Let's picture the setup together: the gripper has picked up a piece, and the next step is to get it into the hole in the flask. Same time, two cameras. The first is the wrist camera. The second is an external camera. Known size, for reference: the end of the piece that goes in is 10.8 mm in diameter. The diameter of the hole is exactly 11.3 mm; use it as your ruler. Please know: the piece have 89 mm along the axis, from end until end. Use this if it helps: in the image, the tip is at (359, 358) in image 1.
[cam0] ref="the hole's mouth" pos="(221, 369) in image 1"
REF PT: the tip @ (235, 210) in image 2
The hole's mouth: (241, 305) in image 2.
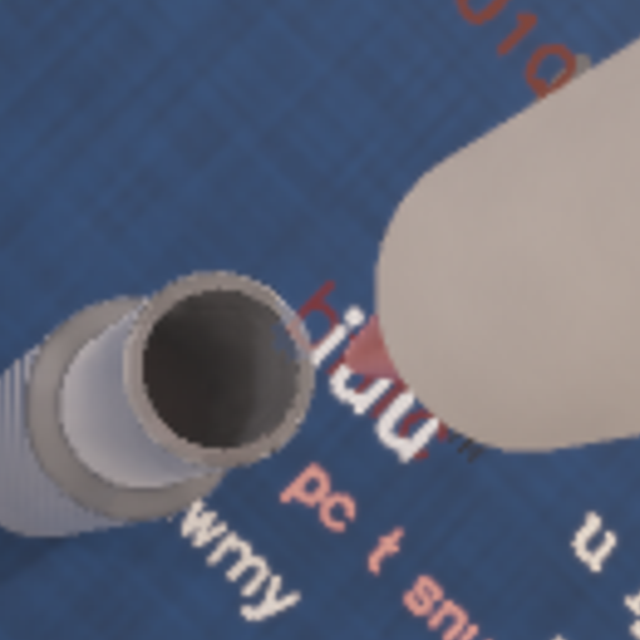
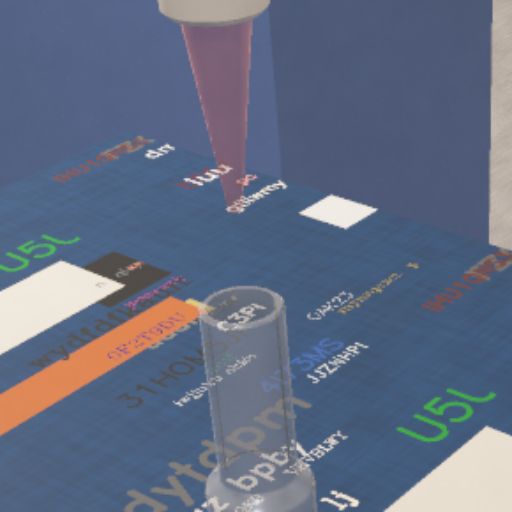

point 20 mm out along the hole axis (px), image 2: (229, 190)
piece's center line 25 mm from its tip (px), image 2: (219, 55)
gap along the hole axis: 13.6 mm
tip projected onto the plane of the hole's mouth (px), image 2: (243, 286)
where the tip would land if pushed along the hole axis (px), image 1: (308, 377)
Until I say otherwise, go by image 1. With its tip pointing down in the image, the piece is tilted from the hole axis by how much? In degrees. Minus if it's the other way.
0
